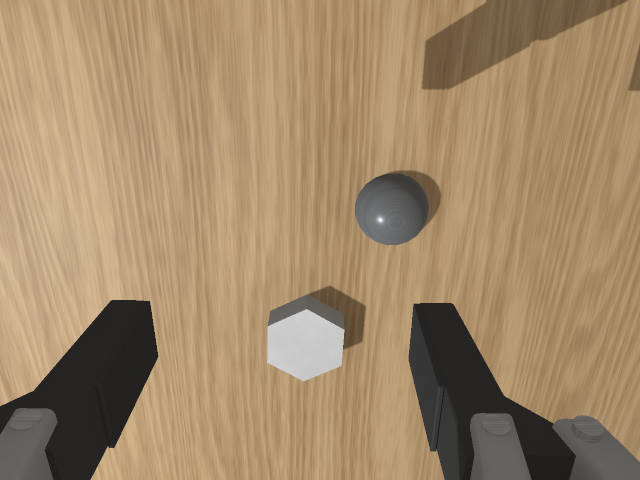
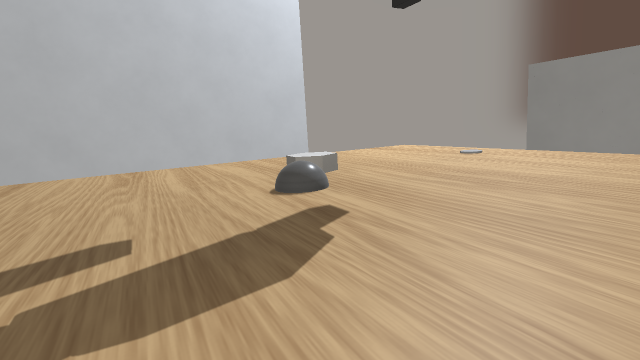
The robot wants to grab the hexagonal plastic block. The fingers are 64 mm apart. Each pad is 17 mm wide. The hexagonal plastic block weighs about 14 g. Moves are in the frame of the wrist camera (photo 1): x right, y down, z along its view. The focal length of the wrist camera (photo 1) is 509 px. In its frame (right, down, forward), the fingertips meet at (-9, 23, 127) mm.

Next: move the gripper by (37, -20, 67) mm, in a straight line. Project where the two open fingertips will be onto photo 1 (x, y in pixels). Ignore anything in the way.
(309, 244) and (477, 246)

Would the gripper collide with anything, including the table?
No

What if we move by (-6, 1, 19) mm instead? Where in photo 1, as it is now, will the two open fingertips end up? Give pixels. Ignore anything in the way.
(154, 323) and (377, 325)

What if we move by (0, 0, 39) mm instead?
(193, 308) and (389, 310)

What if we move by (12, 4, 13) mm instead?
(211, 337) and (444, 339)

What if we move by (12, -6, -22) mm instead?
(179, 317) and (489, 320)

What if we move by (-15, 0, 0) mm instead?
(92, 329) and (348, 331)

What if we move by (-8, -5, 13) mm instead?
(140, 303) and (371, 305)

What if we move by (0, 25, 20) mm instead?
(176, 405) and (398, 407)
